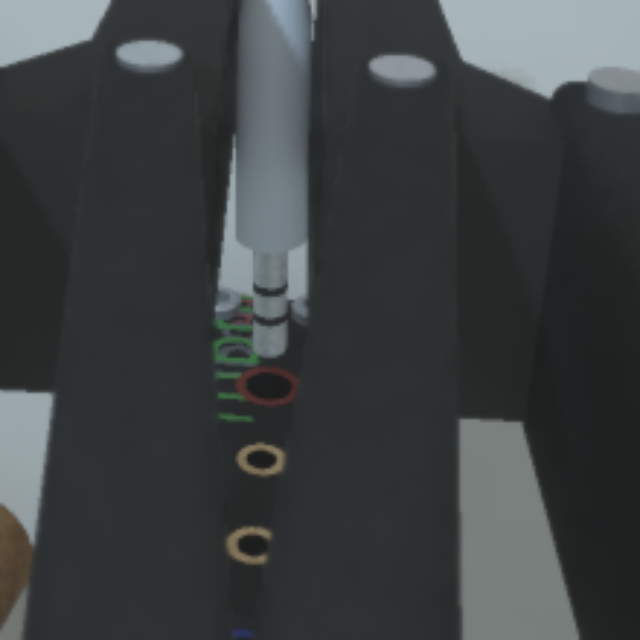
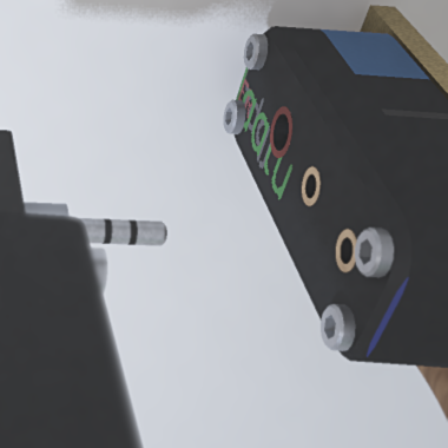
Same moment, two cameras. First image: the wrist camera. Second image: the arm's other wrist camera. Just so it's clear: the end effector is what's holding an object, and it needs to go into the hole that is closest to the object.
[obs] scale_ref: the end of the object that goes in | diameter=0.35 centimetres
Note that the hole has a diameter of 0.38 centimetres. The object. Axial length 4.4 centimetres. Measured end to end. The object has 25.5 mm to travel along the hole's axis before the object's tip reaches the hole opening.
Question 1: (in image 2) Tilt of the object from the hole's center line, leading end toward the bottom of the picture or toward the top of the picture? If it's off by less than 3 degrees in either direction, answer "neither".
neither
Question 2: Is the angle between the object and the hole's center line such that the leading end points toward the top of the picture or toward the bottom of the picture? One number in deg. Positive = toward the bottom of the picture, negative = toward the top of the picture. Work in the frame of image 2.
-2
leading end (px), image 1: (269, 351)
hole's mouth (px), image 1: (253, 545)
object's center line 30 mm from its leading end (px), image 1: (273, 90)
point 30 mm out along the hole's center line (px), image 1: (267, 317)
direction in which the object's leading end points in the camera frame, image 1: [-0.01, 0.92, 0.40]
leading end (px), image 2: (164, 233)
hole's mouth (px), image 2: (346, 250)
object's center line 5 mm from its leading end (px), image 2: (128, 232)
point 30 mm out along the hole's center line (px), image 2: (132, 235)
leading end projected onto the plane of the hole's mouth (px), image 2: (346, 246)
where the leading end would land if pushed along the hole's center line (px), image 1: (257, 543)
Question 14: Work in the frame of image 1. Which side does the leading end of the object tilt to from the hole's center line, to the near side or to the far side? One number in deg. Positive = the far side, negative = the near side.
0
